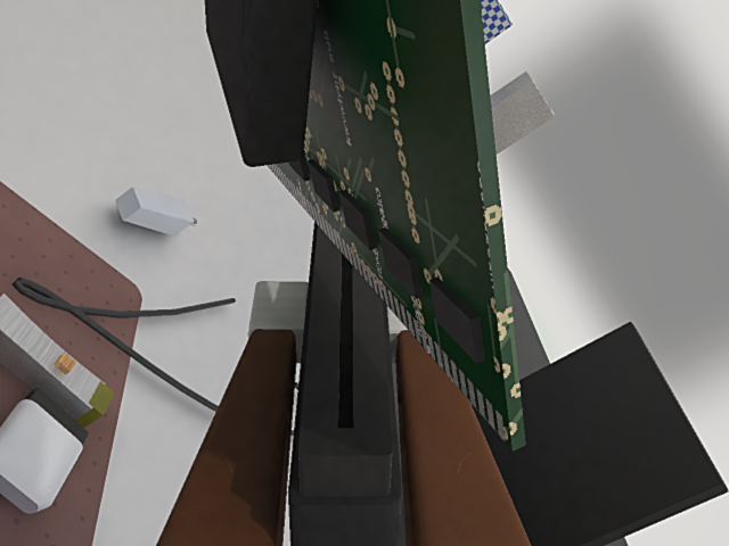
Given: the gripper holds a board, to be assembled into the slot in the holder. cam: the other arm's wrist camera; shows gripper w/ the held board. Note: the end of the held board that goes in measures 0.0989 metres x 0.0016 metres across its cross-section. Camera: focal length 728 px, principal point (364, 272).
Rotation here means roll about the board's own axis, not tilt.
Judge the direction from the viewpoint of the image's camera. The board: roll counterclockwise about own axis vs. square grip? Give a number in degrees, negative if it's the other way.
3.3
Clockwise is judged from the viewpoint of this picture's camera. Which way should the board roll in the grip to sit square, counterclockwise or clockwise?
Clockwise
